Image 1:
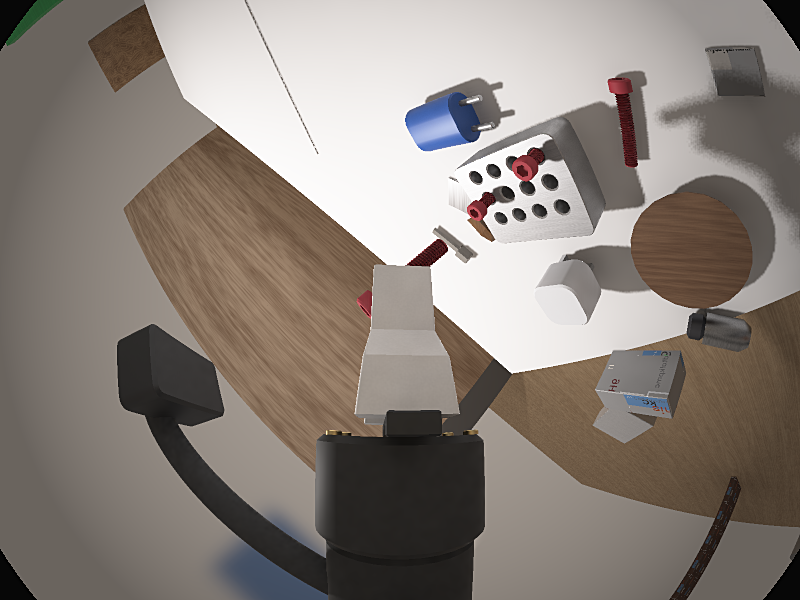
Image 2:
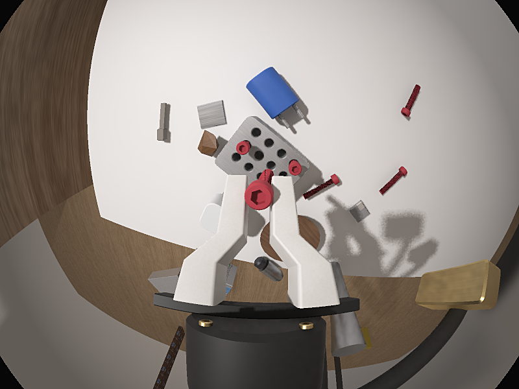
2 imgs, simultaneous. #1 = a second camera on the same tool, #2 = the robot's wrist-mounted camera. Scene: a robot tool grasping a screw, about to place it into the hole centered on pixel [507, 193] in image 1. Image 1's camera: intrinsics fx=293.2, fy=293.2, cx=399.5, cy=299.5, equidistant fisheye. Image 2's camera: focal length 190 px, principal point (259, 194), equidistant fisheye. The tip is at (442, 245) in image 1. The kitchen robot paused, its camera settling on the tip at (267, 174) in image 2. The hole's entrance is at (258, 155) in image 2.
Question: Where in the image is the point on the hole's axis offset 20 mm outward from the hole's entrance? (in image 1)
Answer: (491, 210)
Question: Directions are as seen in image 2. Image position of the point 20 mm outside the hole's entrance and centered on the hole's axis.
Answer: (256, 160)
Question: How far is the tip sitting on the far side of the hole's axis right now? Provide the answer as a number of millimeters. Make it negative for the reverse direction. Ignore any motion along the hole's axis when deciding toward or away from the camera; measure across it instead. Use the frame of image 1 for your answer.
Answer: -12.5
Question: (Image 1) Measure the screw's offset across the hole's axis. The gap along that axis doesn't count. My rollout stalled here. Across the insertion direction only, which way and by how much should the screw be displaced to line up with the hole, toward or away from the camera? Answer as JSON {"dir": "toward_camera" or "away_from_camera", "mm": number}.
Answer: {"dir": "away_from_camera", "mm": 12.5}
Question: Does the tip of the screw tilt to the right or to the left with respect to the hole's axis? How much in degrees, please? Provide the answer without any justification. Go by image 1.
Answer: right, 5°
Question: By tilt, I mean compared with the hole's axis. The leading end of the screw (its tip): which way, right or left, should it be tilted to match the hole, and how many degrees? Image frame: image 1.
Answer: Left, 5°
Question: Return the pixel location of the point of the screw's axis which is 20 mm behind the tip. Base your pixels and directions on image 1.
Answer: (411, 271)
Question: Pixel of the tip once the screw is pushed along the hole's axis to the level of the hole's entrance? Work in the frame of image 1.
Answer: (509, 175)
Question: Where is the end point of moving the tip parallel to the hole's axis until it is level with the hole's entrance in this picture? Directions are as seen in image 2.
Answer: (272, 153)
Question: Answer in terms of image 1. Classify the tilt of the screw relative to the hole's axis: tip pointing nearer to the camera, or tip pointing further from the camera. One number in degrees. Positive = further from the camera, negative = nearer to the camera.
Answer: -3
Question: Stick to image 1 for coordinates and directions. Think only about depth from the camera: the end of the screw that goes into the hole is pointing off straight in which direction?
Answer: Toward the camera
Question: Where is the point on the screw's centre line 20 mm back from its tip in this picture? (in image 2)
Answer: (264, 181)
